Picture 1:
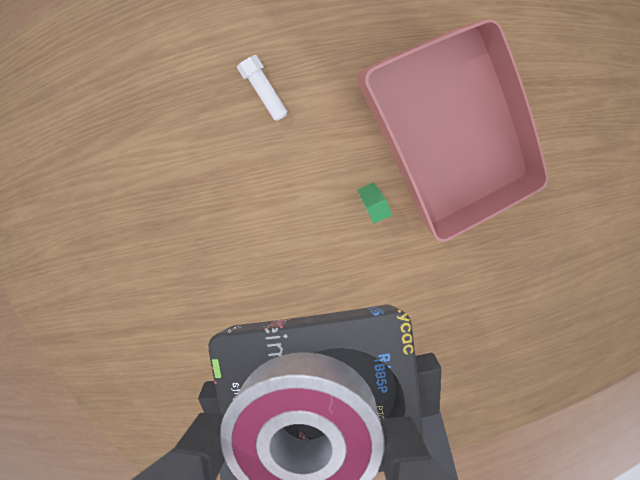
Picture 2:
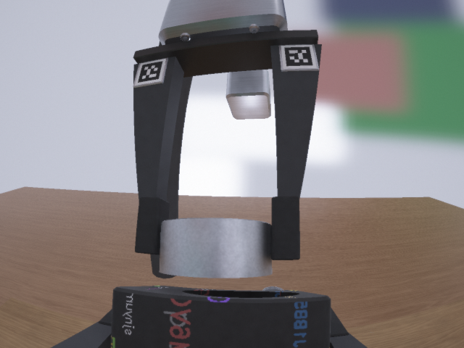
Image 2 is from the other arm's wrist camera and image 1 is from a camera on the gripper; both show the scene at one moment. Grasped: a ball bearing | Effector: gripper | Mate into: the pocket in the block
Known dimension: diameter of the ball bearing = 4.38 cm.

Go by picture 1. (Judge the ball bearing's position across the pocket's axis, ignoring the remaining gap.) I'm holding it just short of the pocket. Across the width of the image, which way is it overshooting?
To the left.

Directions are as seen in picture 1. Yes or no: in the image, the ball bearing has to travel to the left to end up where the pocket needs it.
No

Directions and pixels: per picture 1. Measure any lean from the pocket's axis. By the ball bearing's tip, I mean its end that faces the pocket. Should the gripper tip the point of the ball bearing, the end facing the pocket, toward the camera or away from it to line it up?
Away from it
